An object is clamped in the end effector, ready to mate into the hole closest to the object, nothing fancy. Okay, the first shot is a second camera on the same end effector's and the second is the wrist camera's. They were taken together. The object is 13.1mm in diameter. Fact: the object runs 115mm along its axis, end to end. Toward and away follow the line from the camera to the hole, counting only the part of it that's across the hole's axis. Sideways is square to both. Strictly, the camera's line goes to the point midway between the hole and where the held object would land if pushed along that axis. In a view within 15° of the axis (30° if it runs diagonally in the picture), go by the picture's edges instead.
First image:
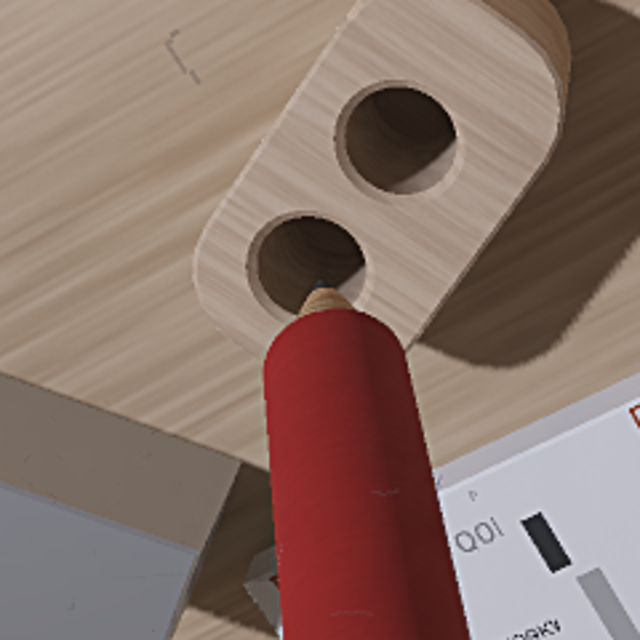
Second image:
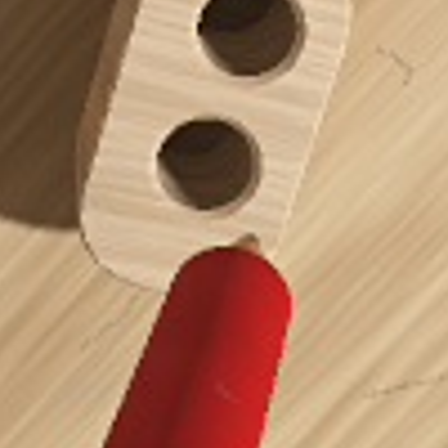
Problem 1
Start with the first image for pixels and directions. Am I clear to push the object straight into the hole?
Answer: Not yet. Tilt the object's tail end 13° left, pivoting on its leading end. Move the object 1.6 mm right and 4.6 mm toward the camera. Then guide it straight in.
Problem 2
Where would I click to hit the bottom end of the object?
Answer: [322, 285]
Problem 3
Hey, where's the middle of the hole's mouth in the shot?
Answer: [400, 143]
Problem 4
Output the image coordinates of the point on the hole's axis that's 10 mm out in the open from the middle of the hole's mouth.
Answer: [389, 168]
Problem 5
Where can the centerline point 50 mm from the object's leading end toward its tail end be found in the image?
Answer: [364, 556]
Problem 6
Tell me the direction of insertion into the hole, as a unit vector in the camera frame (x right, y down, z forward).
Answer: [-0.03, -0.39, 0.92]
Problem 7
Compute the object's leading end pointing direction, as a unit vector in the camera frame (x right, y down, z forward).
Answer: [-0.24, -0.45, 0.86]
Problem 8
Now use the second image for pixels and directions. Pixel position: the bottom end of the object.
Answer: [251, 239]
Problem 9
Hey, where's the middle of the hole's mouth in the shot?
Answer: [205, 167]
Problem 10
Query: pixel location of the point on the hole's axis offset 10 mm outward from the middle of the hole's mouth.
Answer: [211, 191]
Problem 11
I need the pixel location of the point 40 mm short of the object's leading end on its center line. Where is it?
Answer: [201, 389]
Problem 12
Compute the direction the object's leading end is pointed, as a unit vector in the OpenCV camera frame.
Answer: [0.23, -0.25, 0.94]
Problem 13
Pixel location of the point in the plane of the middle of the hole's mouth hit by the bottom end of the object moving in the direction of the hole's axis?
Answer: [220, 136]
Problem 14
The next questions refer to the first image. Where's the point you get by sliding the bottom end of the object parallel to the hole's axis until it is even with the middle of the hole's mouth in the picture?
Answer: [372, 171]
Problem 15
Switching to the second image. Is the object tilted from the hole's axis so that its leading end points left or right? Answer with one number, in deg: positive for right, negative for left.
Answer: 12
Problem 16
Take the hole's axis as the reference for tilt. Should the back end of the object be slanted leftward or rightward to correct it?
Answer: It should be slanted rightward.
